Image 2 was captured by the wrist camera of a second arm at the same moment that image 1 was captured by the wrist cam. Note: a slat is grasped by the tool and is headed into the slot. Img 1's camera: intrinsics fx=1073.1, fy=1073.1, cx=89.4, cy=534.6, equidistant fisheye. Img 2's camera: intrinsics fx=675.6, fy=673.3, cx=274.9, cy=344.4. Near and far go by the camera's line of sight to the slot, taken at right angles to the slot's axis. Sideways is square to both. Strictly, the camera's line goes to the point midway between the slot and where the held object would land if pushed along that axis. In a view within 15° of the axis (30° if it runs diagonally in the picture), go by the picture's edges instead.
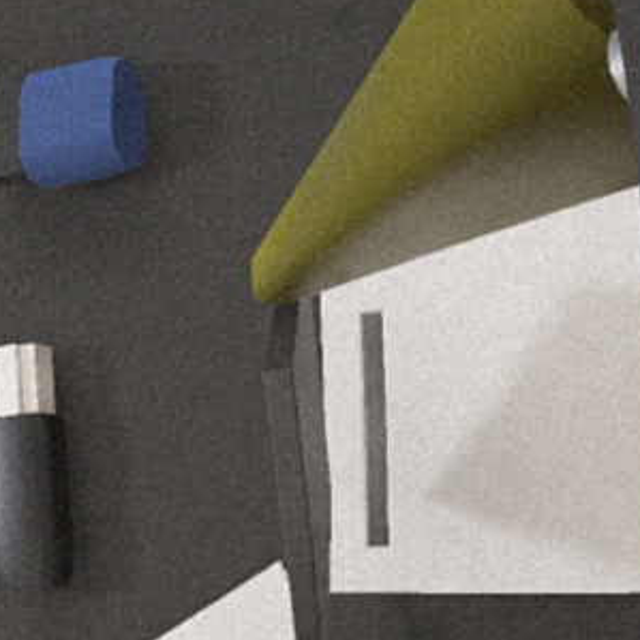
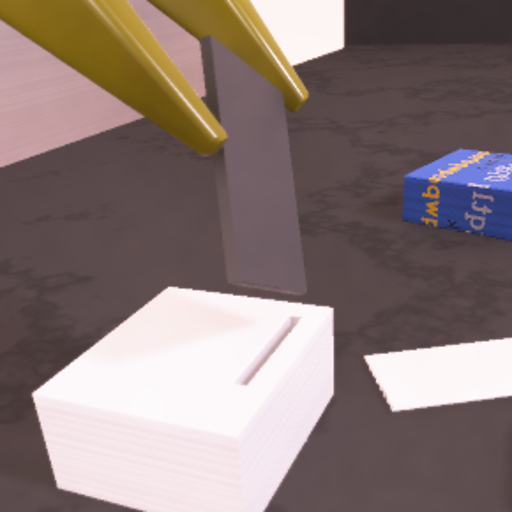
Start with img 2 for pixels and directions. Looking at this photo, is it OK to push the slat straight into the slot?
No. Swing the slat's rear end 3° to the right and 32° toward the viewer, pivoting on its leading end. Shift the slat 1 mm to the left and 7 mm away from the viewer. Then slide it straight in.
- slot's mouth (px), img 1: (375, 427)
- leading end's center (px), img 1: (310, 376)
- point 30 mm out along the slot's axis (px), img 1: (312, 404)
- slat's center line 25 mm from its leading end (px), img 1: (306, 440)
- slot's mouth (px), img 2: (270, 346)
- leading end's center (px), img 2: (271, 289)
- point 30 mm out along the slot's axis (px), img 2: (262, 235)
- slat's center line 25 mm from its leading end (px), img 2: (259, 185)
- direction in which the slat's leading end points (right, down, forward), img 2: [0.12, 0.99, -0.05]
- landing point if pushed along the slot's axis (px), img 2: (275, 359)
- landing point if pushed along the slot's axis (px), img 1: (350, 393)
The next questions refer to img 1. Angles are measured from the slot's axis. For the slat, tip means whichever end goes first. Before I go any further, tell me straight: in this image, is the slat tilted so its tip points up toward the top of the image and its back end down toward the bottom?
Yes
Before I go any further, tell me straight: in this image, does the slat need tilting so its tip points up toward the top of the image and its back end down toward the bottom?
No
